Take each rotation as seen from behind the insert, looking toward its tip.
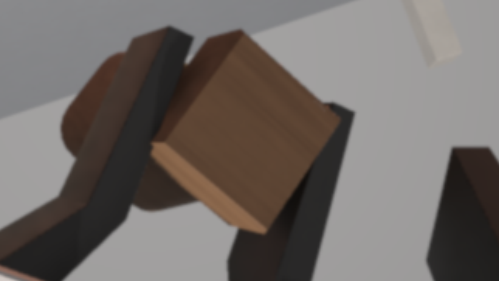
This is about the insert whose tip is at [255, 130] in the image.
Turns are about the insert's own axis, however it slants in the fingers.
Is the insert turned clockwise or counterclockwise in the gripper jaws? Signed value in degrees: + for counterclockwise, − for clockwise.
17
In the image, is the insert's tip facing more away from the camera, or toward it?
Toward
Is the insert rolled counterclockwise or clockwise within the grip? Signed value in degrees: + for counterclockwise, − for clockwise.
17
